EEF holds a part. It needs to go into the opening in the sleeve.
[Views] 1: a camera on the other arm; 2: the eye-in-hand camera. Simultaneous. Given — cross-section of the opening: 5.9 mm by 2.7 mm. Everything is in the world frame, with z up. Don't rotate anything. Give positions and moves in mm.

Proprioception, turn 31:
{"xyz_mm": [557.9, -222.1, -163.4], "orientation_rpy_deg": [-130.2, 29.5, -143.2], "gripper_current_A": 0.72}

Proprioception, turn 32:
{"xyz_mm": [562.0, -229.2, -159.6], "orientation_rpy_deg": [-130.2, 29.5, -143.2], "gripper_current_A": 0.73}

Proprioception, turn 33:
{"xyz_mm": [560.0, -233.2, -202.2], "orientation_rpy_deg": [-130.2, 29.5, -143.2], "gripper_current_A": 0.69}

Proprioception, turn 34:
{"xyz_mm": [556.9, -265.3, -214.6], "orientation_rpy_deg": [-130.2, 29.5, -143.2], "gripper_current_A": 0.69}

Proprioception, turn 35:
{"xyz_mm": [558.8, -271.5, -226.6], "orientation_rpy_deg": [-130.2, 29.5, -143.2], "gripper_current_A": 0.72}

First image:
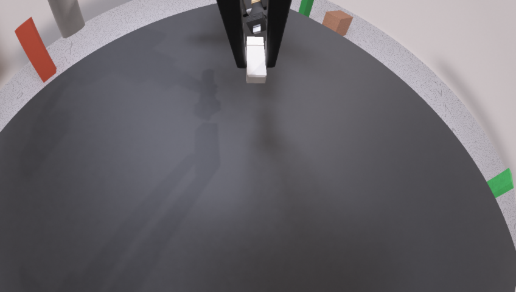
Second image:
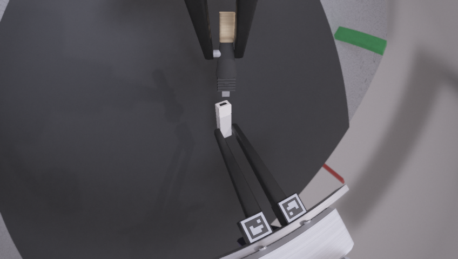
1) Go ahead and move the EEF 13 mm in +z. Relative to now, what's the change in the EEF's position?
[0.0, 0.0, 13.0]
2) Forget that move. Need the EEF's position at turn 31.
[557.9, -222.1, -163.4]
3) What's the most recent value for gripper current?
0.72 A
